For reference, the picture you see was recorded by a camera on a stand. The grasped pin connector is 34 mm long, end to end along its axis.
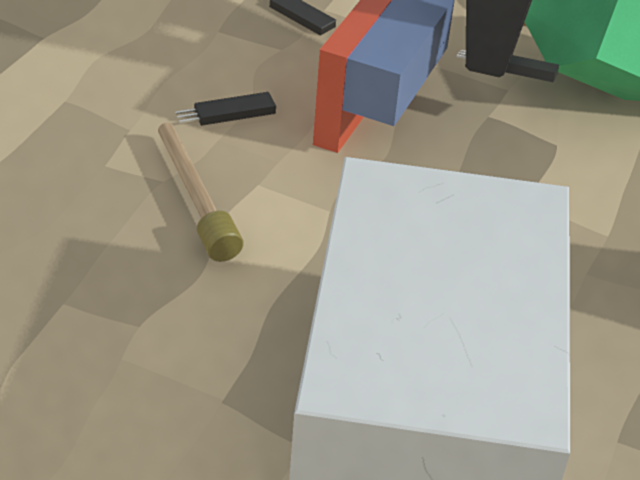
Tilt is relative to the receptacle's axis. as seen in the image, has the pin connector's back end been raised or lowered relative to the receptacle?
it's been raised.

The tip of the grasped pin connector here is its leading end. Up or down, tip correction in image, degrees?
Up 5°
